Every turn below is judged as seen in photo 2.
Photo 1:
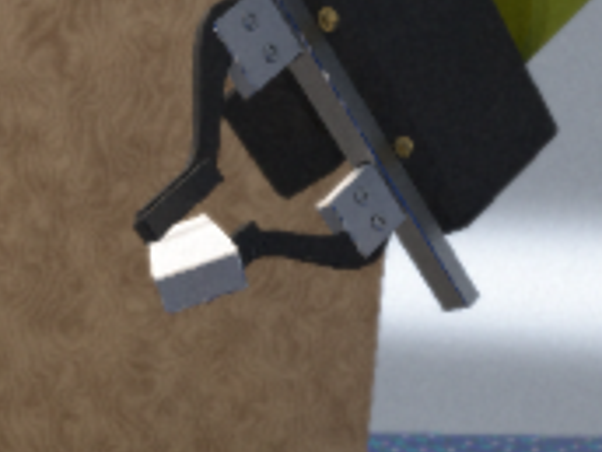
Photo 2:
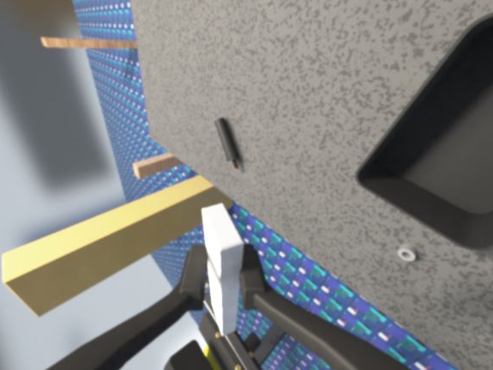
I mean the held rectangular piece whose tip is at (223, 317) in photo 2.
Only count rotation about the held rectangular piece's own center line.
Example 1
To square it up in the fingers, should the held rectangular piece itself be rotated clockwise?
Yes
